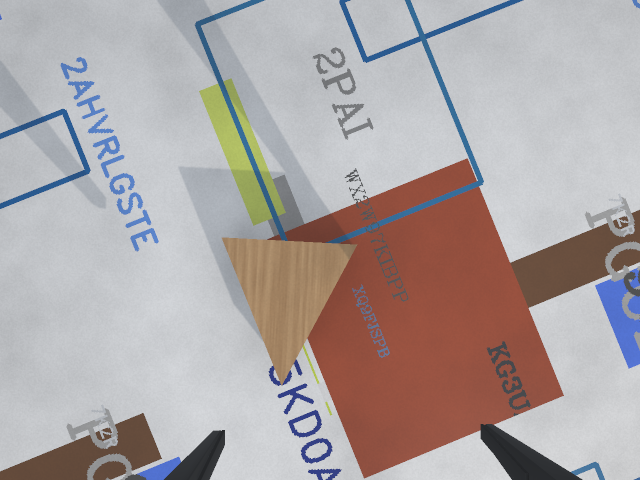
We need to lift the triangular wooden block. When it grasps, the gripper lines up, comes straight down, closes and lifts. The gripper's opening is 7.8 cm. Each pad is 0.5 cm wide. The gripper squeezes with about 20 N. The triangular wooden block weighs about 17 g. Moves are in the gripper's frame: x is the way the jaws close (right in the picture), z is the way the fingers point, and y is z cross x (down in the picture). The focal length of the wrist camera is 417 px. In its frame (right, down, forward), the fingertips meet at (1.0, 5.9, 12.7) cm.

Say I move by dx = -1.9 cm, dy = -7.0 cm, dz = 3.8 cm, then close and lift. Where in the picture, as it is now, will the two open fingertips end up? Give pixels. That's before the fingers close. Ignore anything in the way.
(195, 215) and (391, 212)

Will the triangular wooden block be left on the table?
Yes.

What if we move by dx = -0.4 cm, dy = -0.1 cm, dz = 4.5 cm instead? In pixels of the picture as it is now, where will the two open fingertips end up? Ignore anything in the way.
(237, 384) and (426, 380)
